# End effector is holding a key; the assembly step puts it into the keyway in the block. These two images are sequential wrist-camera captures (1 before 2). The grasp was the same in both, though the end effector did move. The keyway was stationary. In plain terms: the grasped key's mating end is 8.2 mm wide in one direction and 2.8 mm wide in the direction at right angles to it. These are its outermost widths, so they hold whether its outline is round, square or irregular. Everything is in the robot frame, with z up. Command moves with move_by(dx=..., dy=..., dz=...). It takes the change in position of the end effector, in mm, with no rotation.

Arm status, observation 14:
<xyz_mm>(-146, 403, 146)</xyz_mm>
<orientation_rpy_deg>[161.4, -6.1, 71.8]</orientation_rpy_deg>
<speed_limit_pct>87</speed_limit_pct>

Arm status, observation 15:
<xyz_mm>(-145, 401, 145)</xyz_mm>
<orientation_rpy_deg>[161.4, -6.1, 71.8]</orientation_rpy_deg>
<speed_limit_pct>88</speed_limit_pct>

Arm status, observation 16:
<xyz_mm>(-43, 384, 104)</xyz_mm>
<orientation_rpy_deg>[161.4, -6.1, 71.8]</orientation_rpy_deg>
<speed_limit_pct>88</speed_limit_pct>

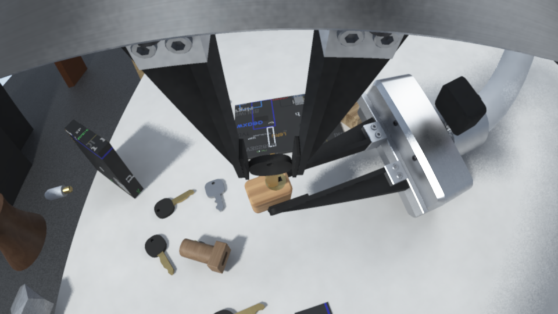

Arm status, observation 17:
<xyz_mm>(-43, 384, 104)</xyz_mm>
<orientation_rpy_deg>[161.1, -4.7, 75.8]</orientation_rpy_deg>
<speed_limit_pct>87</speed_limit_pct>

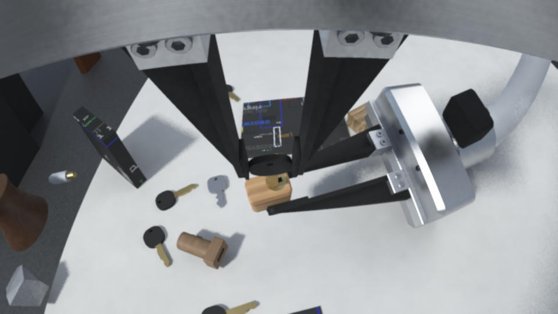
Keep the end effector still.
move_by(dx=0, dy=0, dz=0)
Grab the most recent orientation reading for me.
[161.1, -4.7, 75.8]
